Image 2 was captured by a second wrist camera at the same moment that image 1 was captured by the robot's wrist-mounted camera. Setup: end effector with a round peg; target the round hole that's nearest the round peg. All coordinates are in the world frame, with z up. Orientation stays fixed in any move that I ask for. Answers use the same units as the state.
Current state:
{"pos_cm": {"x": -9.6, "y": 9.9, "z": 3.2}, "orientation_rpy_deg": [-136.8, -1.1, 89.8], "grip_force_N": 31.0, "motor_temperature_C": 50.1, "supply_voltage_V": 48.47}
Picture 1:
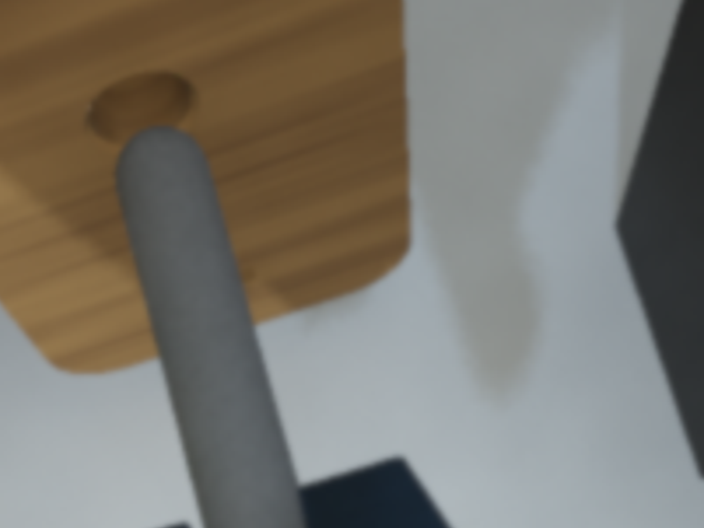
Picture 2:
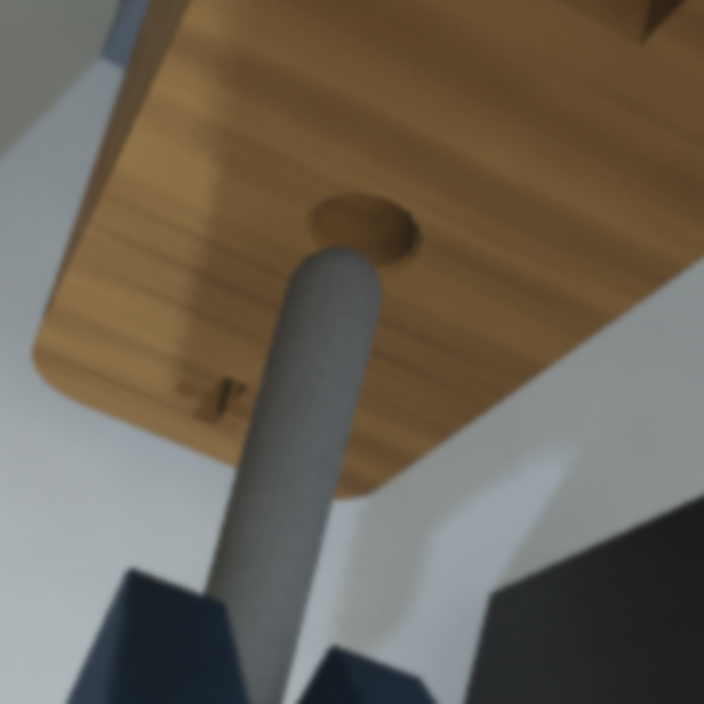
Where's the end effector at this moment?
{"x": -9.6, "y": 9.9, "z": 3.2}
